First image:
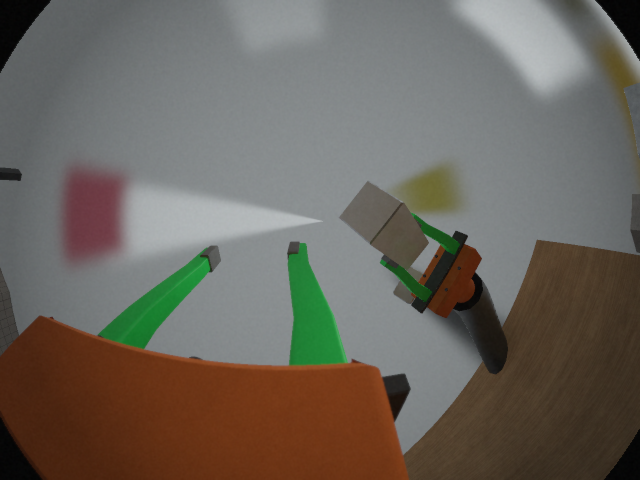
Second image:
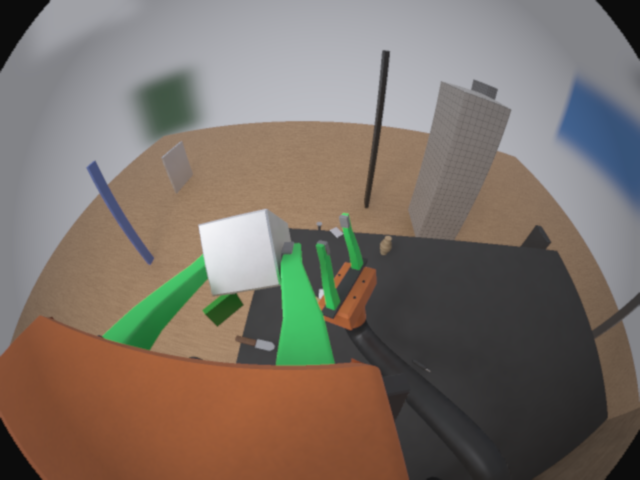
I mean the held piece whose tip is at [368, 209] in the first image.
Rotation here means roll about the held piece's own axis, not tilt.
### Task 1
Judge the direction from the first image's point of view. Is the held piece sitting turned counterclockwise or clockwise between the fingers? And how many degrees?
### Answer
clockwise, 8°
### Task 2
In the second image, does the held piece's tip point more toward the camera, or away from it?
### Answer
away
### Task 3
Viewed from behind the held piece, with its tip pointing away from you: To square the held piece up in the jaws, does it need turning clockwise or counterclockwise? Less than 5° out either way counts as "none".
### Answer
clockwise
